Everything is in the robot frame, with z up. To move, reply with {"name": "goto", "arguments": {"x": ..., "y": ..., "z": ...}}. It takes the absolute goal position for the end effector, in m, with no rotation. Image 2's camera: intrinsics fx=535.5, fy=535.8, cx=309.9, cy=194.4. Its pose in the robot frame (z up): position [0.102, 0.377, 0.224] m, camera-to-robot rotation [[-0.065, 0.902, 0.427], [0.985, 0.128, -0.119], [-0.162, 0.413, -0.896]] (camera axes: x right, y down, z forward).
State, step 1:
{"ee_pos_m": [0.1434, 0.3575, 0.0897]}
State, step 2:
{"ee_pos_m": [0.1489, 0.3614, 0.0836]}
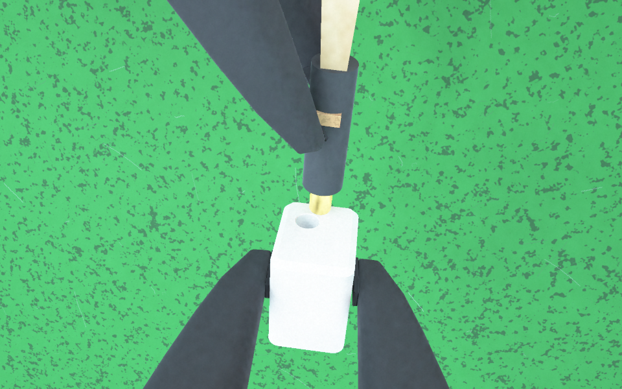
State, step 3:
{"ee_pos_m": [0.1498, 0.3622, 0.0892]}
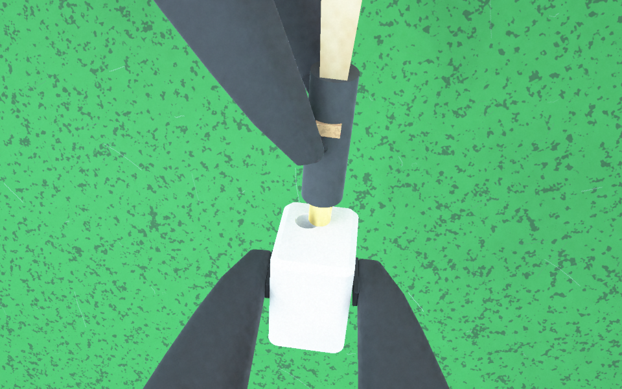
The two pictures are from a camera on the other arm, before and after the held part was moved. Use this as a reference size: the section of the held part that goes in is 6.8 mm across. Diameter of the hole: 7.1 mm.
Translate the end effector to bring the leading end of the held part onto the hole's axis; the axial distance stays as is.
{"name": "goto", "arguments": {"x": 0.1499, "y": 0.3588, "z": 0.0902}}
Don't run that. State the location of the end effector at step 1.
[0.1434, 0.3575, 0.0897]
